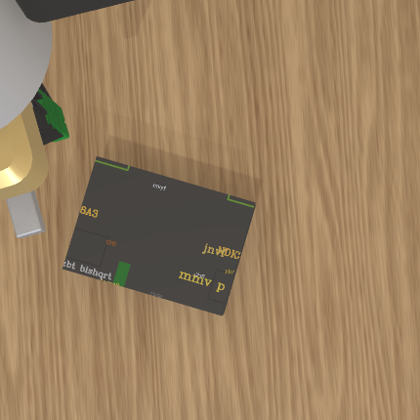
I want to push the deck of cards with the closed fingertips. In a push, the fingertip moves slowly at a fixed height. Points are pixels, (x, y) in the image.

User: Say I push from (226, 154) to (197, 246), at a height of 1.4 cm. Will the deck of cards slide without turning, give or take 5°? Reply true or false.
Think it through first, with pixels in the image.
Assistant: In the image, it goes mostly down.
The center of mass is at (161, 236).
The push's line passes right of the center of mass.
Pushing down, right of the center of mass, turns it clockwise.
Answer: false
